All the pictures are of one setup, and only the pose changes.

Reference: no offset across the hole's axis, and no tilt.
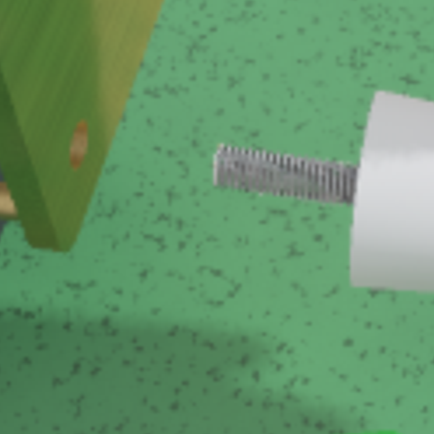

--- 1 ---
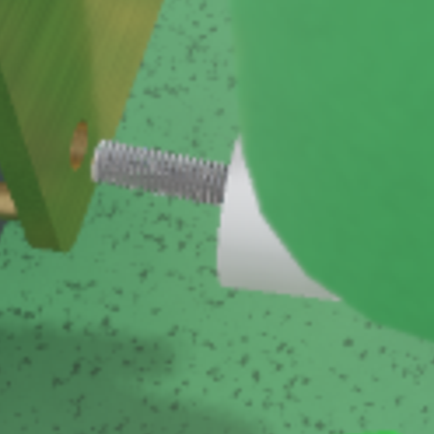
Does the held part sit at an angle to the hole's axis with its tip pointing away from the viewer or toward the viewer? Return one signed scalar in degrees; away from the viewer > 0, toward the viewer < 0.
-1
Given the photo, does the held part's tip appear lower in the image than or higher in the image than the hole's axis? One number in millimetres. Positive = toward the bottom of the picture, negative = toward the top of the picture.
+2
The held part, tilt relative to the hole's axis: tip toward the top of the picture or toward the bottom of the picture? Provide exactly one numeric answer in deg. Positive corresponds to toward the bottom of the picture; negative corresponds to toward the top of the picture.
-2
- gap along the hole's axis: 4 mm

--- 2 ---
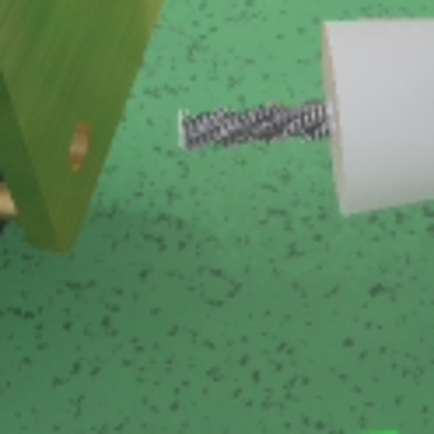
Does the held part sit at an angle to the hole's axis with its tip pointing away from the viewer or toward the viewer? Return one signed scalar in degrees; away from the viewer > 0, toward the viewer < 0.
-10
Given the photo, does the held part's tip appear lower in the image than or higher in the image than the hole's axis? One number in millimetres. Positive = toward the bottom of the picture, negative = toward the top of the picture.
-4
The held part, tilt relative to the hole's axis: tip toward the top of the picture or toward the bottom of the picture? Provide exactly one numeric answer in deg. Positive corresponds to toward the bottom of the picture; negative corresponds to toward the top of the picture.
+14
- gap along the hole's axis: 15 mm

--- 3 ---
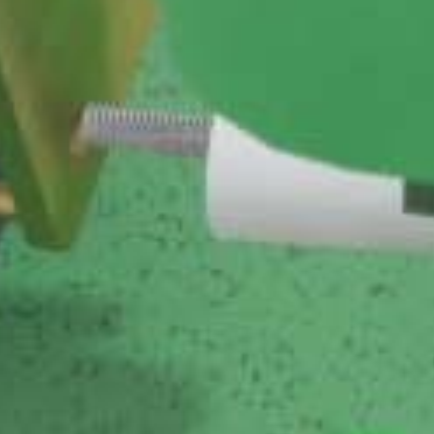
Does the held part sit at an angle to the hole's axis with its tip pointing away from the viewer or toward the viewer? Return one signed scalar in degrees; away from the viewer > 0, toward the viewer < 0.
+1
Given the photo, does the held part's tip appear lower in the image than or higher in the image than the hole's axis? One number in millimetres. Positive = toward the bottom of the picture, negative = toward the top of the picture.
-3
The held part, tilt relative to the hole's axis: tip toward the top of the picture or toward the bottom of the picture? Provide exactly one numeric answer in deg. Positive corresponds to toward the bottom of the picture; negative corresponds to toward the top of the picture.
0
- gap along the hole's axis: 1 mm

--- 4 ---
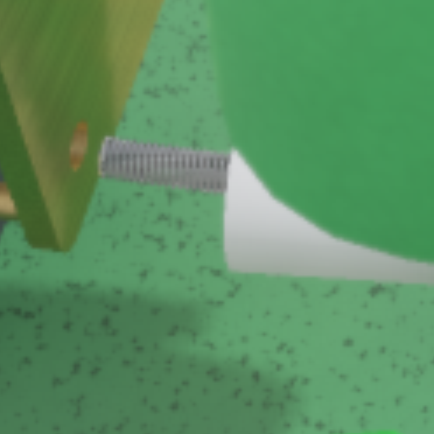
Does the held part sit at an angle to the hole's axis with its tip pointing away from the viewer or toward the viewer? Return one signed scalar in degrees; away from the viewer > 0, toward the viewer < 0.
-1
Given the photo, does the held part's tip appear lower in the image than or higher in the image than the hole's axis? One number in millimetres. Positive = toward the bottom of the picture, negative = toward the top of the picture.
+1
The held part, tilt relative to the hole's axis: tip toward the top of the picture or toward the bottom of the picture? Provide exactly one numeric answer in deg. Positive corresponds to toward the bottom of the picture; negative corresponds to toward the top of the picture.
+1
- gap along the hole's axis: 3 mm

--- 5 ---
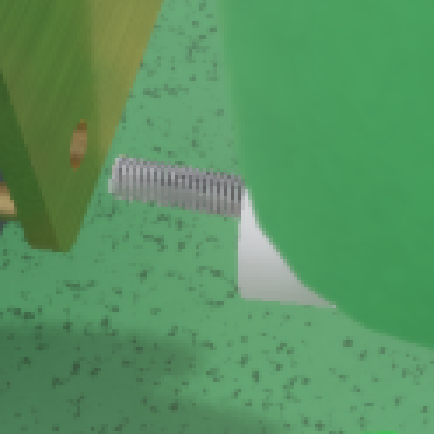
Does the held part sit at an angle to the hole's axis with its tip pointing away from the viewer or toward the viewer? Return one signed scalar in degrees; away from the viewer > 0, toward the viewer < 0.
0
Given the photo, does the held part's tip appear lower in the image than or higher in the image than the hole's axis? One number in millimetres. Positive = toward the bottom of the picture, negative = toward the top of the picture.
+3
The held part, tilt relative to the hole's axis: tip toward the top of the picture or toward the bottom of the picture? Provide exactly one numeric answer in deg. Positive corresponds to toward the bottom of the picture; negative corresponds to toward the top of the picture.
-1
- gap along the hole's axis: 6 mm

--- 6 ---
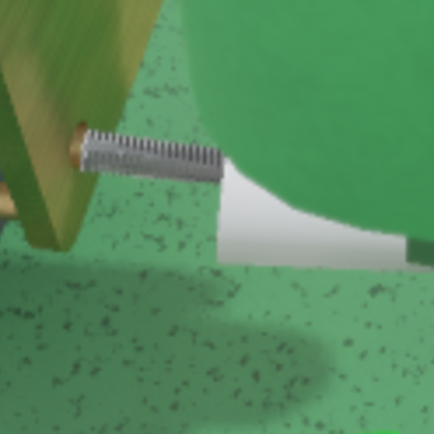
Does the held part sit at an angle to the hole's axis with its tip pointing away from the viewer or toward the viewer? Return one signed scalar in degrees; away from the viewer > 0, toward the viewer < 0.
-8
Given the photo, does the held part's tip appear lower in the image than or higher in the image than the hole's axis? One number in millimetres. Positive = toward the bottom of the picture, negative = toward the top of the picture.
+1
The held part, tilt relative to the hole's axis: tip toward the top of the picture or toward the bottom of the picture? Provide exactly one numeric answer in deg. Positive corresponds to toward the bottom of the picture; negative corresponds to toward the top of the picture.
+1
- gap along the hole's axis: 1 mm

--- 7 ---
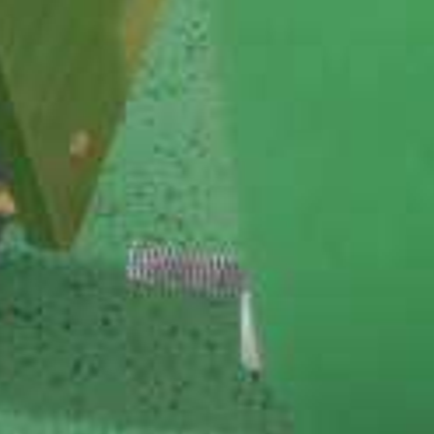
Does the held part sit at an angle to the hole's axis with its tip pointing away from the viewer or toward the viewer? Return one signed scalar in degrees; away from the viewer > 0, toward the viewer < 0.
0
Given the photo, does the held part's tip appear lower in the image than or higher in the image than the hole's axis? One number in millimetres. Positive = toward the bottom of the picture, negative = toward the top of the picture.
+15
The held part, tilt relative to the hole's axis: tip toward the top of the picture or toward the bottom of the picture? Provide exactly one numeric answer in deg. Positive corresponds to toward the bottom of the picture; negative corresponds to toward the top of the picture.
0
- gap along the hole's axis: 4 mm
